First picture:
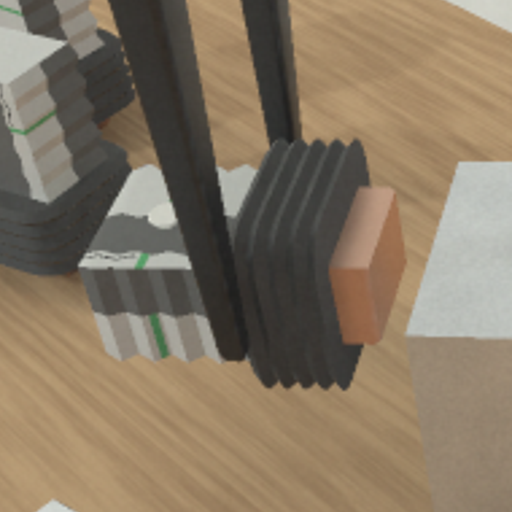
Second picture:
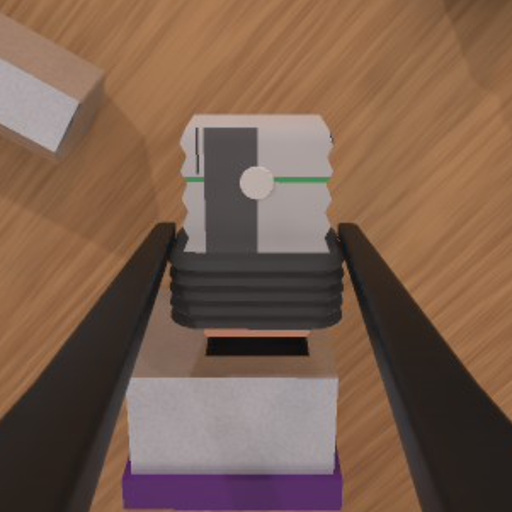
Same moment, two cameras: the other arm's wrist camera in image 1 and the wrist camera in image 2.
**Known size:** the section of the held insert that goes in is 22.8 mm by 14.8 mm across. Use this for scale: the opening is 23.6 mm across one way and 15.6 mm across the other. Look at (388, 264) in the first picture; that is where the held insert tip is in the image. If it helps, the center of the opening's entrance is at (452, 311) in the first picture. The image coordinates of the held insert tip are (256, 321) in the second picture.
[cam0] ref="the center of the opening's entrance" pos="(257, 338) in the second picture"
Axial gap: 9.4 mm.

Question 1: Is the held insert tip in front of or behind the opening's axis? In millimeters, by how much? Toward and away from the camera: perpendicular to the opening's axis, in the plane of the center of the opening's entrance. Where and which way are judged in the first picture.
5.6 mm in front
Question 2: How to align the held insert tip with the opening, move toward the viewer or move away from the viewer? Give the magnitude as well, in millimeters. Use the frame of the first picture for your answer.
5.6 mm away
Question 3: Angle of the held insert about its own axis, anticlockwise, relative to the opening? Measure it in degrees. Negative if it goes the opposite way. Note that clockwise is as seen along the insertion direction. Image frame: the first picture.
0.0
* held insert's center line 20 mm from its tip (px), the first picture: (269, 263)
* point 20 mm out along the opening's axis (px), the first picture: (334, 308)
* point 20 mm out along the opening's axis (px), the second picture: (257, 263)
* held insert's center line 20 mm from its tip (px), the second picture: (256, 239)
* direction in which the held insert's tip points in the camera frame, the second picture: [0.00, 0.96, 0.29]
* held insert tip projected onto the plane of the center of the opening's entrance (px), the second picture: (256, 358)
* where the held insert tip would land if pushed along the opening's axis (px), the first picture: (445, 266)
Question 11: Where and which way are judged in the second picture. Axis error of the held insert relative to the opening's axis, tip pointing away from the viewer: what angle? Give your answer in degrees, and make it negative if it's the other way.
-0.2
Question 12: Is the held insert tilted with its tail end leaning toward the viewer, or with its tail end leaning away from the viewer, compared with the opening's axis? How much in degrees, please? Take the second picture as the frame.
0.2° away
